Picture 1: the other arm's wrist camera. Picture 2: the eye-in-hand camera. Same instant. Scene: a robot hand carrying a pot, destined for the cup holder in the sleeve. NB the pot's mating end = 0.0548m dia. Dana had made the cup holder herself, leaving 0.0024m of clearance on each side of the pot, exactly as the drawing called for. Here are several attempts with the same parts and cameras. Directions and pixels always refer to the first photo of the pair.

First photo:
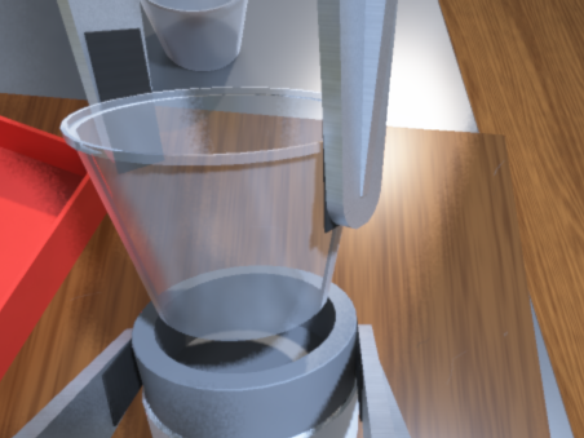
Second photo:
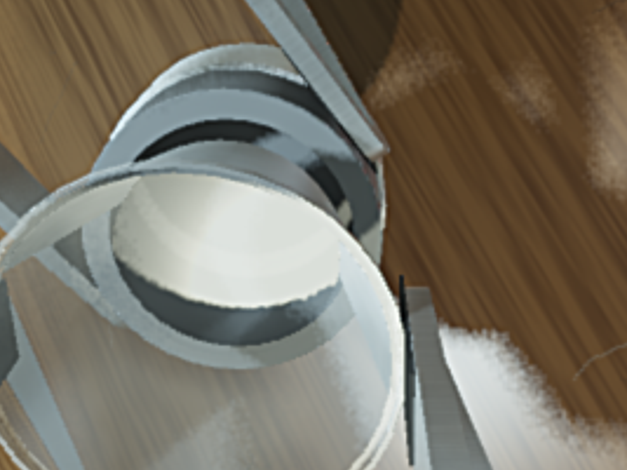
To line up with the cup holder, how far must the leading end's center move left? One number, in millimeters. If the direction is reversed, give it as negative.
0.0
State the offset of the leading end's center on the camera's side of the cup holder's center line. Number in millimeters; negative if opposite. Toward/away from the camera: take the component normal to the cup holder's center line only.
0.0

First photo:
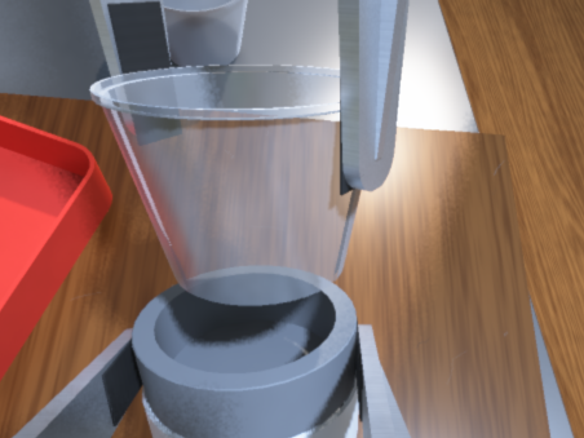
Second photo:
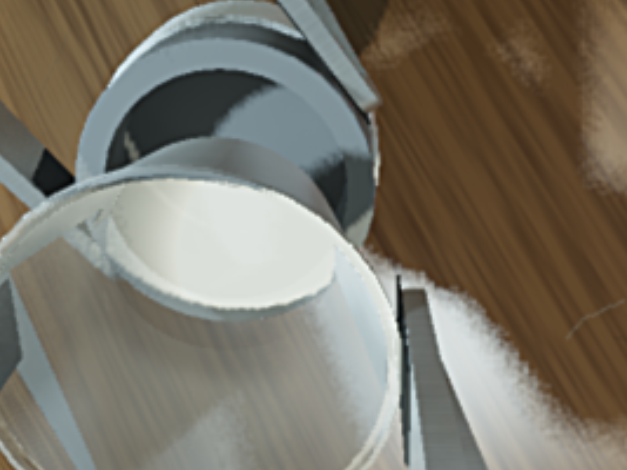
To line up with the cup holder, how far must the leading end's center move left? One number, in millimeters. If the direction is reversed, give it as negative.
6.3
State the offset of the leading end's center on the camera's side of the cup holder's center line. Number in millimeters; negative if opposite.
-6.7

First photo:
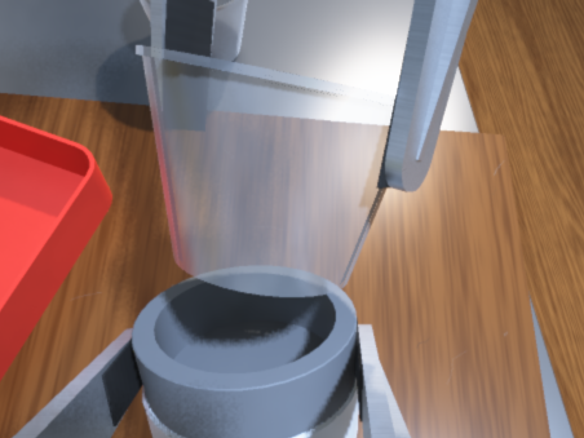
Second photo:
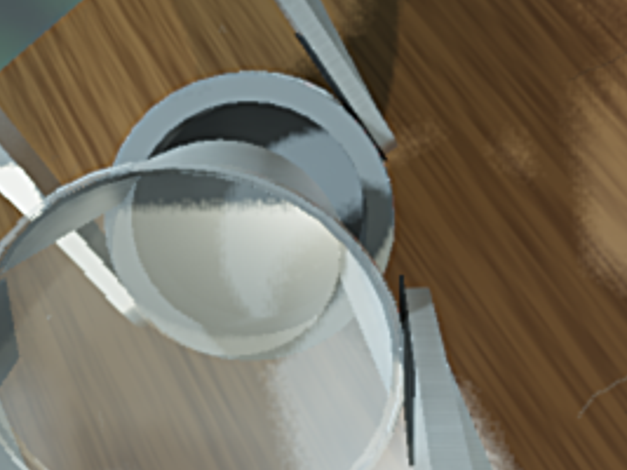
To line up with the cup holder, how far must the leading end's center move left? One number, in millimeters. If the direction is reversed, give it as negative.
7.2
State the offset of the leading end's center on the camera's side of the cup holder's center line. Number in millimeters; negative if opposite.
-1.1
